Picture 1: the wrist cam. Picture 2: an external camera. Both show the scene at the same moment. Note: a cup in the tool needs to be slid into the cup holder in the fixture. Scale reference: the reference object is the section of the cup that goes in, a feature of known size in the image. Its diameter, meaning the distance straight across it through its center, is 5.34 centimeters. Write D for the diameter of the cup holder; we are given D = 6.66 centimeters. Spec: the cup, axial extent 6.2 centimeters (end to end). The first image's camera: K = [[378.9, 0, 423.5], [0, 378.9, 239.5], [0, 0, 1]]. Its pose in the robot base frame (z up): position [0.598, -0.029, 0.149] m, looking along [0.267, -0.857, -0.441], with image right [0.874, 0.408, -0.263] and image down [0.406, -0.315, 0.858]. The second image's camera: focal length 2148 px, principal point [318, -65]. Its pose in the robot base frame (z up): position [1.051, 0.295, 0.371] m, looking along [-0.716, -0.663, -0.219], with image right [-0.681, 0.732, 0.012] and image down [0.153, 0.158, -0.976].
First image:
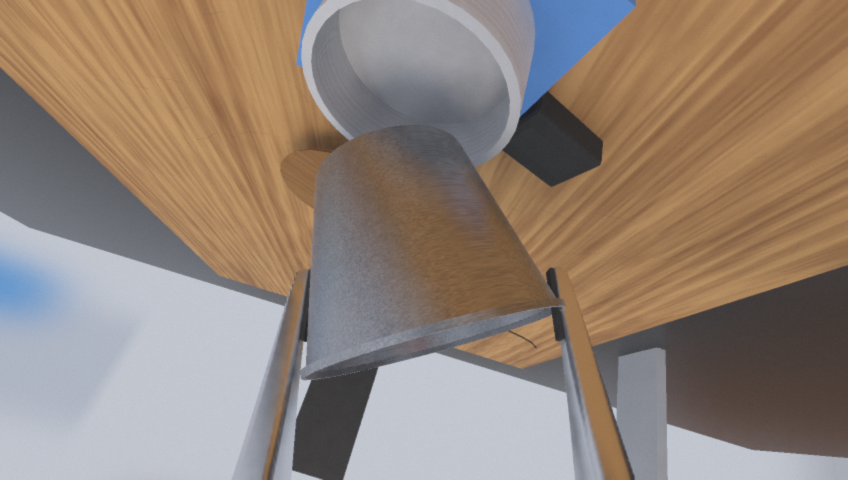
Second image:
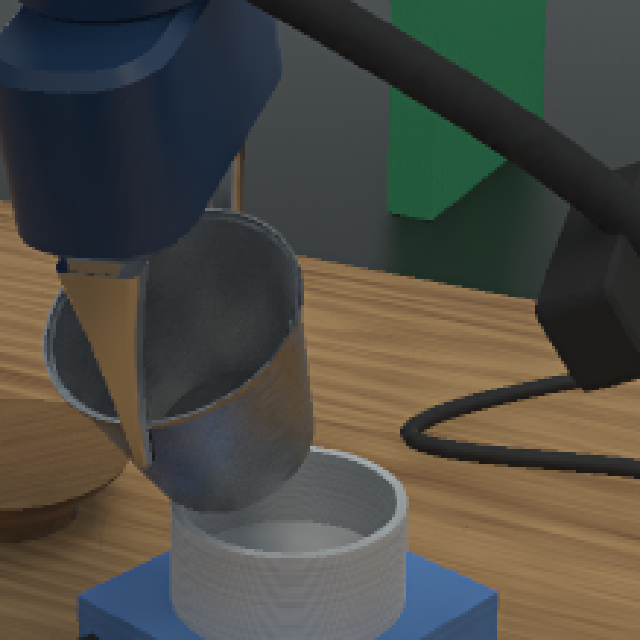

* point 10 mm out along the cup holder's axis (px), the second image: [289, 469]
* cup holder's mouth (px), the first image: [408, 101]
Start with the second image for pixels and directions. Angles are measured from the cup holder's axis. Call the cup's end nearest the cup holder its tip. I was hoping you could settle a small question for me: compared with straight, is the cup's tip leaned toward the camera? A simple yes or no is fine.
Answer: No
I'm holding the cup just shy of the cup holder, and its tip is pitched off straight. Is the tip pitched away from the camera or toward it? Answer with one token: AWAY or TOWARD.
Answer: AWAY
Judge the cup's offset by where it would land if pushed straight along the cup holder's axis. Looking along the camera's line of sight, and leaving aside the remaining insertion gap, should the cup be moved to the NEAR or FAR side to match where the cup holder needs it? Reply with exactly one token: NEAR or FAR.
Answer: NEAR
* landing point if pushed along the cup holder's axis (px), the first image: [403, 141]
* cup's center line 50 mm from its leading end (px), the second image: [183, 337]
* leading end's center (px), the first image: [391, 173]
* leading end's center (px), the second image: [231, 439]
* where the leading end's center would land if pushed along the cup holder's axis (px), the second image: [231, 485]
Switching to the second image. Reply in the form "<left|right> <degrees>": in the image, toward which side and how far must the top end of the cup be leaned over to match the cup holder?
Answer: right 16
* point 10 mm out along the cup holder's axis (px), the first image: [399, 123]
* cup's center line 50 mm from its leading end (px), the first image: [426, 307]
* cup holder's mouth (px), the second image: [289, 498]
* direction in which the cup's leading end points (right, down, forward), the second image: [0.26, 0.75, 0.61]
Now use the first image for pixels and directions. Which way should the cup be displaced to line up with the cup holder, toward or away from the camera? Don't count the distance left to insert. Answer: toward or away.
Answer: toward
